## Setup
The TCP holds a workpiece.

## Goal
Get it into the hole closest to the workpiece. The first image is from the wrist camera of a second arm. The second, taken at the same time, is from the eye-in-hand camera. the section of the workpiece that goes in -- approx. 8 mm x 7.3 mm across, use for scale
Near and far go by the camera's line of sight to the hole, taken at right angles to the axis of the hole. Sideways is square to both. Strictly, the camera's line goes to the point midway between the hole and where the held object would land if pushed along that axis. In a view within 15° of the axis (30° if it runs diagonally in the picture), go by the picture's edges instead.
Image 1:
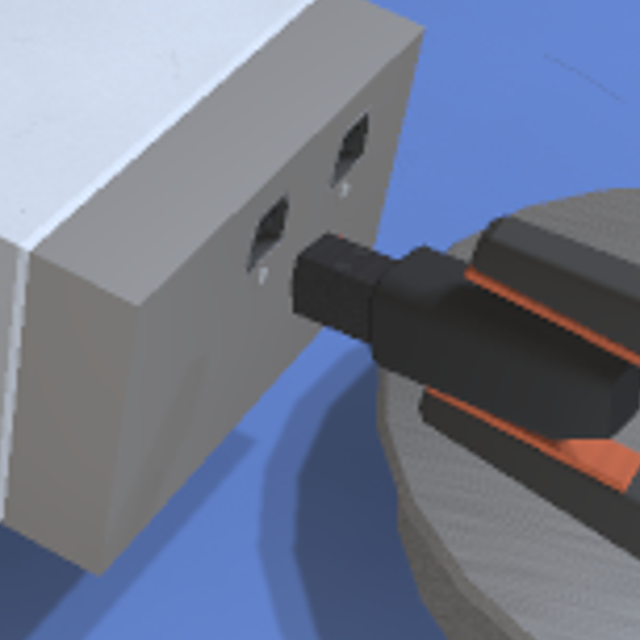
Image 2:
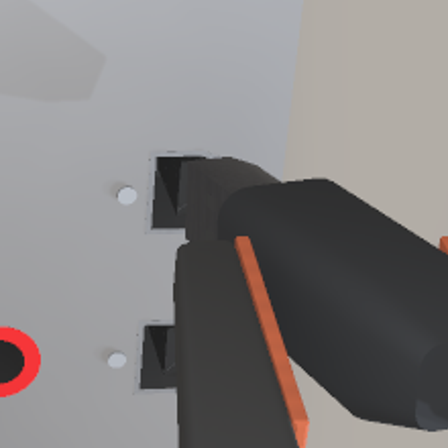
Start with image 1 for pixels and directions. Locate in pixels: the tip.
(311, 269)
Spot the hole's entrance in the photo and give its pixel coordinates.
(268, 231)
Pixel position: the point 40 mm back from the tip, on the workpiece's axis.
(617, 393)
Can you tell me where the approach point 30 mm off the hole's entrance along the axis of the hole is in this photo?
(497, 342)
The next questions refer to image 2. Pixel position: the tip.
(219, 195)
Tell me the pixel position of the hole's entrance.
(190, 192)
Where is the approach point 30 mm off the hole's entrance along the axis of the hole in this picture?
(262, 357)
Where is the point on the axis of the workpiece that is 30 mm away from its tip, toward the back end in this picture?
(383, 320)
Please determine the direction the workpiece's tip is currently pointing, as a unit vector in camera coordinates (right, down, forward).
[-0.27, -0.31, 0.91]
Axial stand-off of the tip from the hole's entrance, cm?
0.76 cm
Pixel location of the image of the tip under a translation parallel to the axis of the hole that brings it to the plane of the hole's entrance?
(203, 159)
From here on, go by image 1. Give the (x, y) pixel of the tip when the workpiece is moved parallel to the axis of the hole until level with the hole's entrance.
(253, 240)
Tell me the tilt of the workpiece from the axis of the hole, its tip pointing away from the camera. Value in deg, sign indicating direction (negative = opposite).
+14
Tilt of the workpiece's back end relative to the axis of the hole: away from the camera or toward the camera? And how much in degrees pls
toward, 14°
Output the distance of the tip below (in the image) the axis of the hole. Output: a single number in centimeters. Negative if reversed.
+0.18
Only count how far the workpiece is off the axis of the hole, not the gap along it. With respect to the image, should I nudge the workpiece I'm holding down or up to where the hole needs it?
up
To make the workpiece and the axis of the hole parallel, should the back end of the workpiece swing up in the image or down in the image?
down
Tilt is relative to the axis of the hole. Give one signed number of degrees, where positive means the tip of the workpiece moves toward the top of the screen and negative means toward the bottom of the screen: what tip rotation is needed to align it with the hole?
3
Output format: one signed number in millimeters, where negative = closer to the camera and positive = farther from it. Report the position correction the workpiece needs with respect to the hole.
3.5
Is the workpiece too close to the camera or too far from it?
Too close
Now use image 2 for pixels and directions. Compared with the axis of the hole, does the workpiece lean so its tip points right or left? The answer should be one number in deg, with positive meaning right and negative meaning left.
-14
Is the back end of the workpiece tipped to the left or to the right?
right
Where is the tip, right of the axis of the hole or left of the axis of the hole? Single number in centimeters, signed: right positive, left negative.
+0.25
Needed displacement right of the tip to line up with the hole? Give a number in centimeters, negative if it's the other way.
-0.25
